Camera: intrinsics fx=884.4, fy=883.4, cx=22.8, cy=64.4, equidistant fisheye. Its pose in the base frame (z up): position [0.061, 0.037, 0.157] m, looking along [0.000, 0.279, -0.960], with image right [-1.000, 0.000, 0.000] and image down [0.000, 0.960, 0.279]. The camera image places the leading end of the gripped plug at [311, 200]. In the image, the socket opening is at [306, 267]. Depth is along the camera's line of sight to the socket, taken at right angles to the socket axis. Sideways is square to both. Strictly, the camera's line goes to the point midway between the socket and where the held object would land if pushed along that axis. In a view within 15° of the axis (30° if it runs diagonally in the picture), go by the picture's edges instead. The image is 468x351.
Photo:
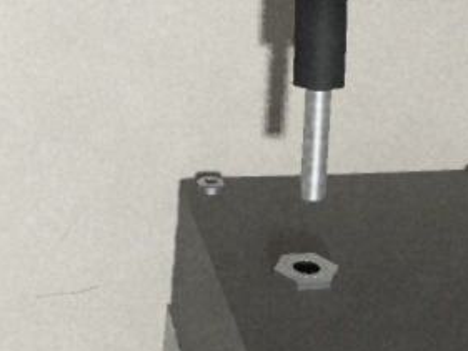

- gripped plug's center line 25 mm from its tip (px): [320, 39]
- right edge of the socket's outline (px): [320, 269]
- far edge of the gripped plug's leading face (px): [312, 198]
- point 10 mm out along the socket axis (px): [314, 210]
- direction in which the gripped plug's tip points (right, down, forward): [0.00, 0.99, 0.13]
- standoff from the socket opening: 1.08 cm
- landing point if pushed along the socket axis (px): [303, 261]
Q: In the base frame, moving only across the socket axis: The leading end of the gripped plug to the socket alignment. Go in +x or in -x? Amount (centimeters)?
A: 0.00 cm
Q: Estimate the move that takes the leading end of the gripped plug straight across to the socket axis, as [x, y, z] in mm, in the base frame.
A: [0.0, 0.0, 1.8]
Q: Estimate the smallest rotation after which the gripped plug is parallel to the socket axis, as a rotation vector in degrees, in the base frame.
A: [-9, 0, 0]
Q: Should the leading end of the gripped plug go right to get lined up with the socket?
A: yes
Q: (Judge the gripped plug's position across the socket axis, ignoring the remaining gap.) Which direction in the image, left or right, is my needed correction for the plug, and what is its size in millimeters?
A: Right, 0.6 mm
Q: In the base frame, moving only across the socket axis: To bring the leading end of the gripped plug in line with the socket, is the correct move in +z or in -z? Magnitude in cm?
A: +z, 0.18 cm
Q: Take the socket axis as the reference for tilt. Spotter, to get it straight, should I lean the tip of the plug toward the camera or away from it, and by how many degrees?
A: Away from the camera, 8°
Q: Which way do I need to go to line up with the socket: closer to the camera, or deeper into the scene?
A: Closer to the camera.
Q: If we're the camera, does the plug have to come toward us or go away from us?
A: toward us
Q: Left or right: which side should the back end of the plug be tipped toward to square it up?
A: Right
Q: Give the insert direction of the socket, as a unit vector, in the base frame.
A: [0.00, 1.00, 0.00]
